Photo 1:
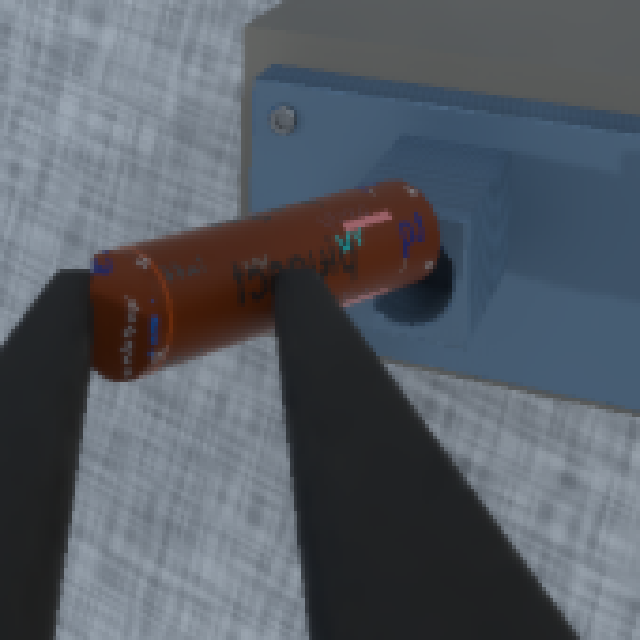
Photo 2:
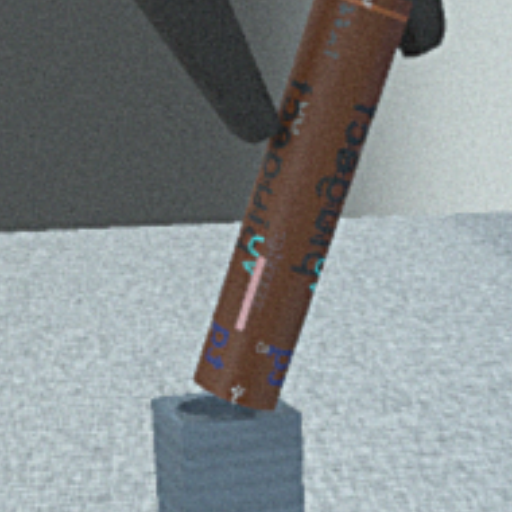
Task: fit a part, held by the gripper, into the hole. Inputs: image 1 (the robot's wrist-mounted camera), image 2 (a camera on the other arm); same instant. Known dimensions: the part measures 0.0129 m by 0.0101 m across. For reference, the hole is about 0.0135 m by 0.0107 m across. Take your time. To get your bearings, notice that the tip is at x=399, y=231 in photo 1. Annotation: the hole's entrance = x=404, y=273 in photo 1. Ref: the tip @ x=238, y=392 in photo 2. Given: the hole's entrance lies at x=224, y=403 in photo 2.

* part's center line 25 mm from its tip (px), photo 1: x=282, y=265
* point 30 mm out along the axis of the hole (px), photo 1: x=337, y=373
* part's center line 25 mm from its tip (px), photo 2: x=296, y=214
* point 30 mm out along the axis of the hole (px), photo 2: x=214, y=182
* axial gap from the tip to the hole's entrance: 2.9 mm
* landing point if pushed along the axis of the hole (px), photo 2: x=238, y=413
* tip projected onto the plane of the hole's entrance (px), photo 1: x=404, y=223
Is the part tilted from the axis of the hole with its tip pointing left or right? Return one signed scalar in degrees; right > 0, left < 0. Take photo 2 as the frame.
-20
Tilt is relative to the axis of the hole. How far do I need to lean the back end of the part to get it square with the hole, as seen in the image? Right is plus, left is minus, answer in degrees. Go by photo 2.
-20°
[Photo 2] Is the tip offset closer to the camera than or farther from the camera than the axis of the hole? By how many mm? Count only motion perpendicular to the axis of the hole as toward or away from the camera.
6.4 mm closer
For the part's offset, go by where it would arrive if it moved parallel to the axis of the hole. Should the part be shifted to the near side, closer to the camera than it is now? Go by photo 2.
No
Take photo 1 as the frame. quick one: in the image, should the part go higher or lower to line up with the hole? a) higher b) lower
b
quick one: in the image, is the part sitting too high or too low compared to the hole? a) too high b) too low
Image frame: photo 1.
a
